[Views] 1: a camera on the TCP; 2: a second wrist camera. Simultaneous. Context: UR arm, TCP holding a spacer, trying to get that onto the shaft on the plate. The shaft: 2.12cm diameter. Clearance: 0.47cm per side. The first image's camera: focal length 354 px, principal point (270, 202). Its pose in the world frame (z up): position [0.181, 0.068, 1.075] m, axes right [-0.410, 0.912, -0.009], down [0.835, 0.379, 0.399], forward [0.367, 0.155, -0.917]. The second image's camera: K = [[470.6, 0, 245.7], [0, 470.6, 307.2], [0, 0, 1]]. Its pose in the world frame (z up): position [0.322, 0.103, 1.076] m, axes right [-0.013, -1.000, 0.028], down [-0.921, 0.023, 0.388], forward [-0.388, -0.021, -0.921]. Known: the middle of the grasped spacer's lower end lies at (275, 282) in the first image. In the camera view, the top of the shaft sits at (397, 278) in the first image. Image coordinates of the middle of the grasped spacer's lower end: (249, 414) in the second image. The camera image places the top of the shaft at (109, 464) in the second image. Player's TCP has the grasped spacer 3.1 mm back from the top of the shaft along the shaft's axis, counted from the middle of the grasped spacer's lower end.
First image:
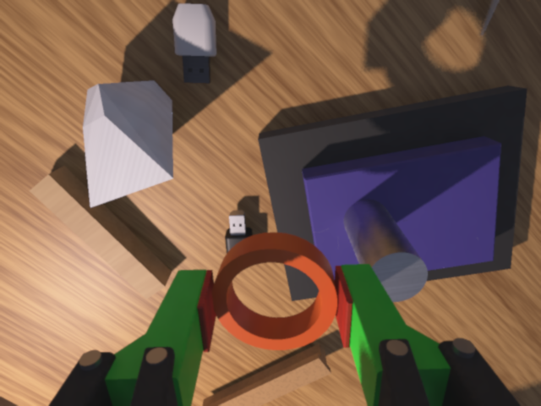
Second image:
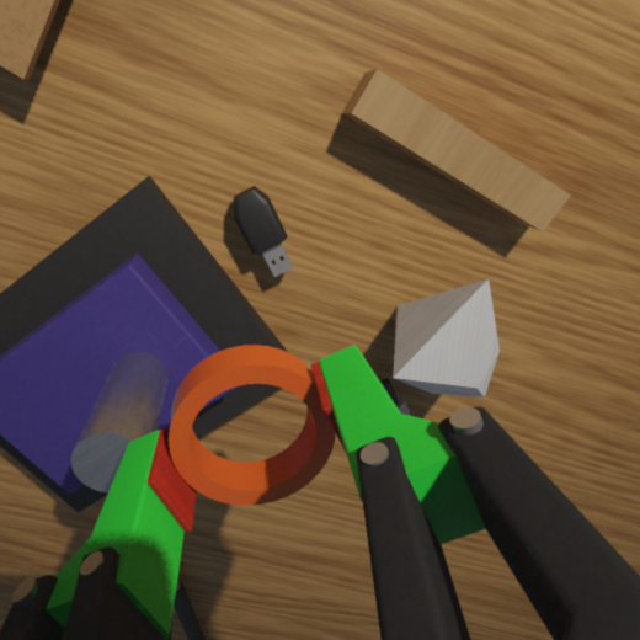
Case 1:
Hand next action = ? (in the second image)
Tilt the spacer's back end 3° left and 3° away from the camera, pivoting on its leading end. Move the spacer 35.0 mm left and 25.3 mm away from the camera. Then slide it straight on.
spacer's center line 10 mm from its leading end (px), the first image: (273, 301)
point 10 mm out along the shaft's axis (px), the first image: (407, 296)
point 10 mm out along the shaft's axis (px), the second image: (100, 490)
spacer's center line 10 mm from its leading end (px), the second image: (253, 437)
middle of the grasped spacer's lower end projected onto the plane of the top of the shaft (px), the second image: (248, 407)
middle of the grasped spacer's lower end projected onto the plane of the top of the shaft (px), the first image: (275, 277)
